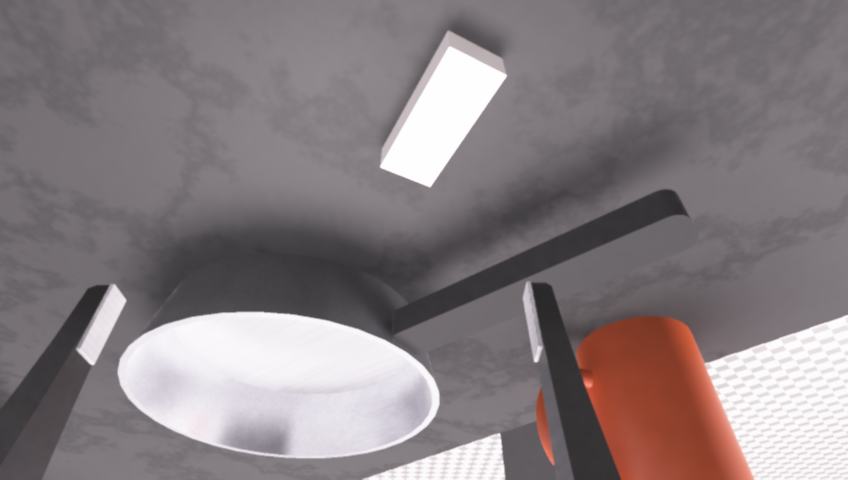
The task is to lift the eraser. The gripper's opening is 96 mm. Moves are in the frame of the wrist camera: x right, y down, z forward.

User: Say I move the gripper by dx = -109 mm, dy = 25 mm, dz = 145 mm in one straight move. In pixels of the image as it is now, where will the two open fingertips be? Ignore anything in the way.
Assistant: [79, 310] and [261, 308]

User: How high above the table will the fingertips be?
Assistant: 13 mm

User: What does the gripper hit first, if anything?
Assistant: The pan
